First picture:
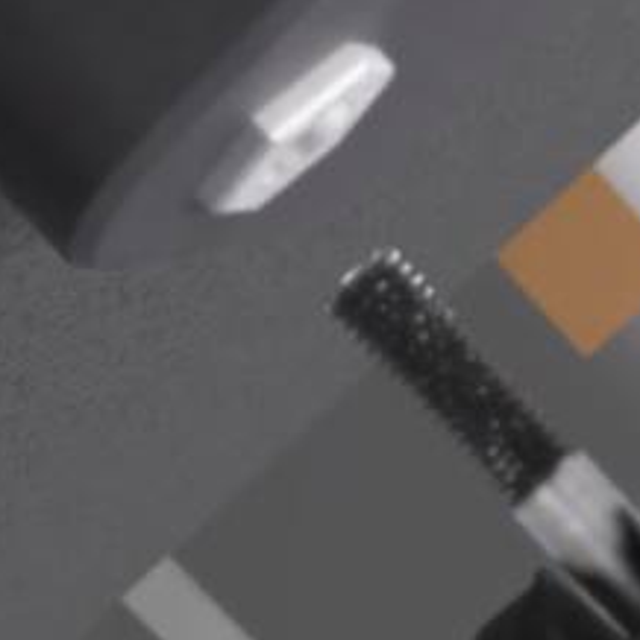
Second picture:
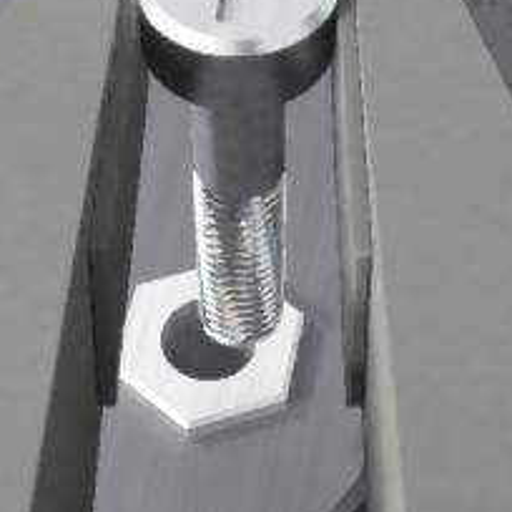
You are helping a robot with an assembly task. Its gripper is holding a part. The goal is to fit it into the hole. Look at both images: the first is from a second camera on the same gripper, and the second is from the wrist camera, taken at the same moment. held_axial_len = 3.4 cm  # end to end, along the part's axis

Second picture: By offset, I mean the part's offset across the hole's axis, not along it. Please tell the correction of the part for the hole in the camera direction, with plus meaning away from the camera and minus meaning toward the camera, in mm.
+3.0 mm
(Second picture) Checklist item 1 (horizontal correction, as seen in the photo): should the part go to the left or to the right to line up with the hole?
Left
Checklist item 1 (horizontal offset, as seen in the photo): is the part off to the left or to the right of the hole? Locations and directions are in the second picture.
Right
